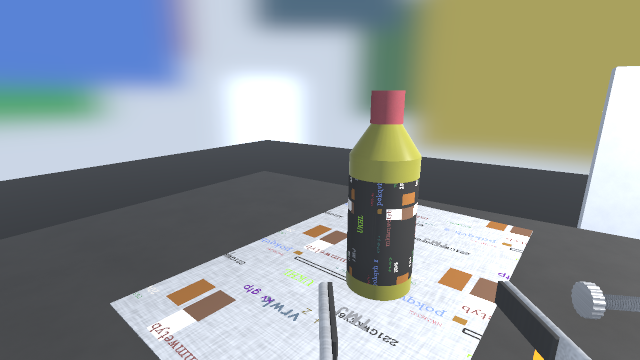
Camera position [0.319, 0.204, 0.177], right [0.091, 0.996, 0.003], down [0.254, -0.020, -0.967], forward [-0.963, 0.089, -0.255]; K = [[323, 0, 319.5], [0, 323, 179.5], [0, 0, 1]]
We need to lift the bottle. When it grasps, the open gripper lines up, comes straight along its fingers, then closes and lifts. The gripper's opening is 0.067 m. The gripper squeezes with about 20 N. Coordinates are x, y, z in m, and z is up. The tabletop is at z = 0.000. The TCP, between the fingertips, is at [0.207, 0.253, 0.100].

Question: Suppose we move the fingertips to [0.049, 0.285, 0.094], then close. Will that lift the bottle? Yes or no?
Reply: Yes

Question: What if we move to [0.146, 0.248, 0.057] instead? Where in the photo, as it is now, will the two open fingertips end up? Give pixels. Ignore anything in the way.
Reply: [311, 295] and [418, 294]

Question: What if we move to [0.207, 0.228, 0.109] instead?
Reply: [271, 275] and [440, 274]
